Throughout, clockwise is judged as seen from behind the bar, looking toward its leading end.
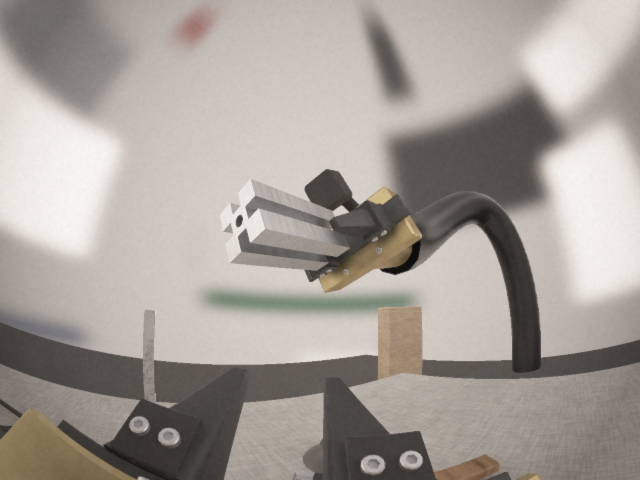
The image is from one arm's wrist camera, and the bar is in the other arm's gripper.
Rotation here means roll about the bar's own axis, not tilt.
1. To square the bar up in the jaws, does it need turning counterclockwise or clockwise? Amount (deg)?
0°
